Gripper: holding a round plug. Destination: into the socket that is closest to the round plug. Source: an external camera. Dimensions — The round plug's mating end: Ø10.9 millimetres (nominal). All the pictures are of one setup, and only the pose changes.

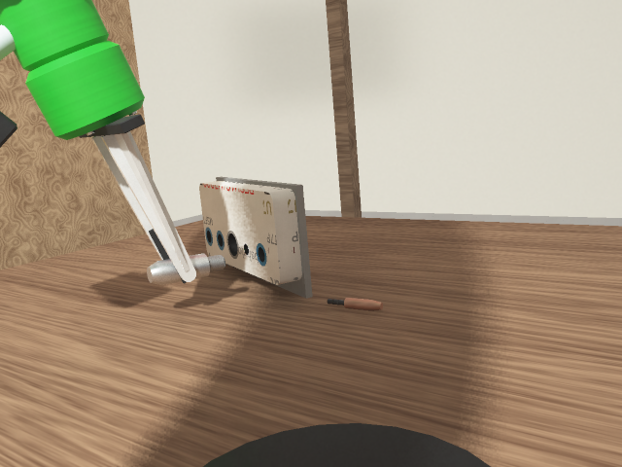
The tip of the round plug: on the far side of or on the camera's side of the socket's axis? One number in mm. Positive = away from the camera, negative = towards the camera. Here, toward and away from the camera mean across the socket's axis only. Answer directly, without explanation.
4

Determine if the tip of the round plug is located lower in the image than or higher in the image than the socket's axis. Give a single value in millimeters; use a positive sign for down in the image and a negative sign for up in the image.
0

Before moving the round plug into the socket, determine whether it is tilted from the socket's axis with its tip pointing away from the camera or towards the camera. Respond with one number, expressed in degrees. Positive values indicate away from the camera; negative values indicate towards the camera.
3

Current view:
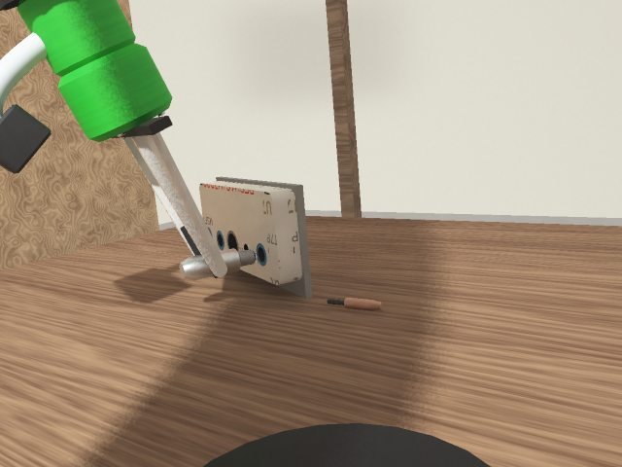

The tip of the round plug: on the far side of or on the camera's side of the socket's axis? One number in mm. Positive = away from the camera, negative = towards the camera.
0

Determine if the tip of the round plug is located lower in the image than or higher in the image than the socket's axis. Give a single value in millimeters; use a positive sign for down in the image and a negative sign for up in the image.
0

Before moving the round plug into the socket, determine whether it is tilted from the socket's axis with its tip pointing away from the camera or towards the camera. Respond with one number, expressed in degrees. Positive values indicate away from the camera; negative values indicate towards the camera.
0
